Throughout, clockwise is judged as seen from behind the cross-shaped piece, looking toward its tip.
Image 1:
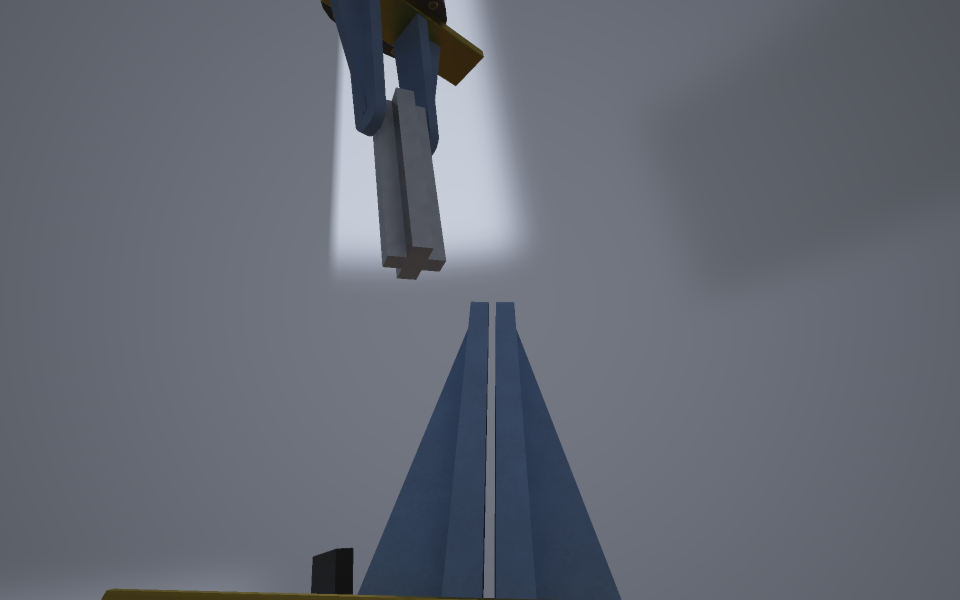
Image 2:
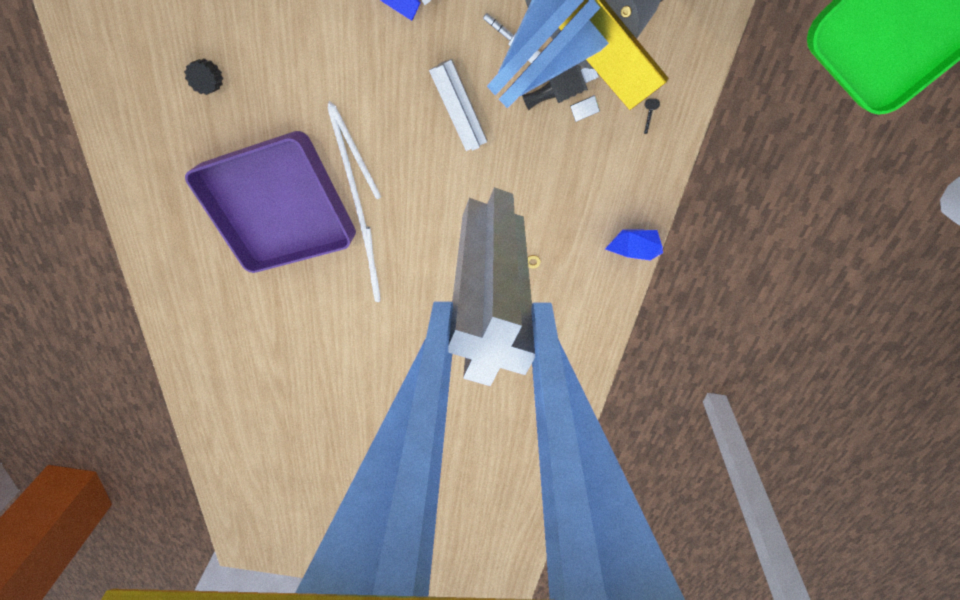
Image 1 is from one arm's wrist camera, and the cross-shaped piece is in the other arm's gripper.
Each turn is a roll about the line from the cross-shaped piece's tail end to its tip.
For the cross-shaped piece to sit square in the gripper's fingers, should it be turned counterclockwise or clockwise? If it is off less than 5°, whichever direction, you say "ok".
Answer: counterclockwise
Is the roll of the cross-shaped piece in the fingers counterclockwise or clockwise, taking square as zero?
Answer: clockwise
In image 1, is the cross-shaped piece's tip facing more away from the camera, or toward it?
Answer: toward
